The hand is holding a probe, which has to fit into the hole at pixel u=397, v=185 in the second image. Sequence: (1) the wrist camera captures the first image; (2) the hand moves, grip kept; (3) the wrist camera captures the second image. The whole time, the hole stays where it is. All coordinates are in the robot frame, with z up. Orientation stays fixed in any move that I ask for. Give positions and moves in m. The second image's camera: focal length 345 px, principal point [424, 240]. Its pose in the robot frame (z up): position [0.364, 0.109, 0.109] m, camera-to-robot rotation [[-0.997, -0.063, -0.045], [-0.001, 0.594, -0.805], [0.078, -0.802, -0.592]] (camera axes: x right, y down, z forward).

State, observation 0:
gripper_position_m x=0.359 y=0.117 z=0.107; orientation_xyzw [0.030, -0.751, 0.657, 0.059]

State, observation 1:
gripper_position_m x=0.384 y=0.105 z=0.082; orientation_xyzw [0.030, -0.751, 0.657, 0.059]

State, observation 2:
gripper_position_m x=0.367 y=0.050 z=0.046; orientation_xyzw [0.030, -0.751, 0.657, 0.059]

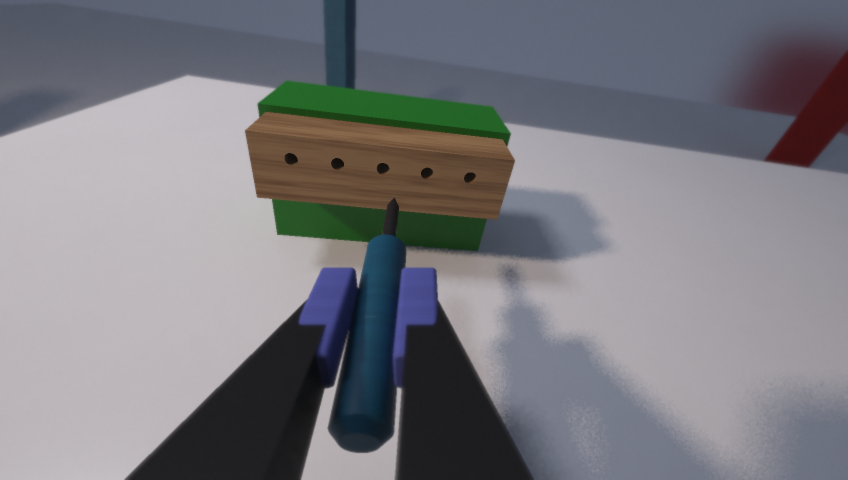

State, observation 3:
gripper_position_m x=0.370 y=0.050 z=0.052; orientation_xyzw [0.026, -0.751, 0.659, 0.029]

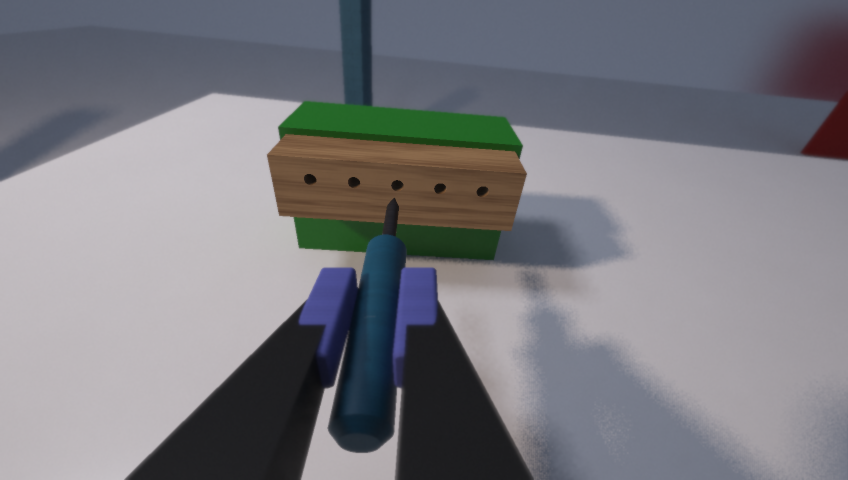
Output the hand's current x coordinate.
0.370 m
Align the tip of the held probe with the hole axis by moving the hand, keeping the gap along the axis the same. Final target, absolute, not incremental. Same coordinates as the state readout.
x=0.370 y=0.050 z=0.052
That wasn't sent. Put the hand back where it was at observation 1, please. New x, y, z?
x=0.384 y=0.105 z=0.082
